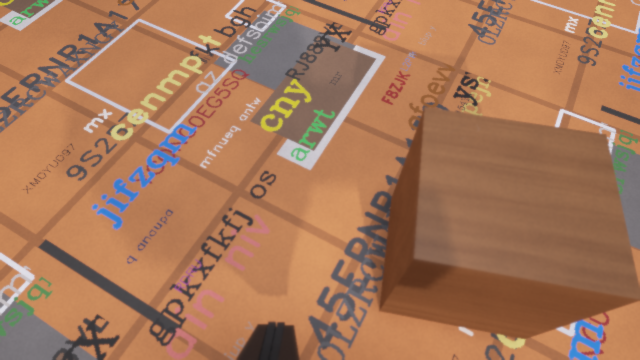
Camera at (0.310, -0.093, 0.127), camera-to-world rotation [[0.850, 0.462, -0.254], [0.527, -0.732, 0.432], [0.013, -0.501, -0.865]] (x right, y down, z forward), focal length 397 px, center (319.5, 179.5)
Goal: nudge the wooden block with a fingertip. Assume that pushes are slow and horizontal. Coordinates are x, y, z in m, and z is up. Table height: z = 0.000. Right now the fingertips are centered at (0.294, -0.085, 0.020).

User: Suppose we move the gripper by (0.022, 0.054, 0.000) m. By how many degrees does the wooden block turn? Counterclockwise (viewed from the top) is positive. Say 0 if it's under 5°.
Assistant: -6

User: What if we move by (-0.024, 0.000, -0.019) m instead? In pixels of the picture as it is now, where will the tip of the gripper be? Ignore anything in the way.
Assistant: (218, 310)
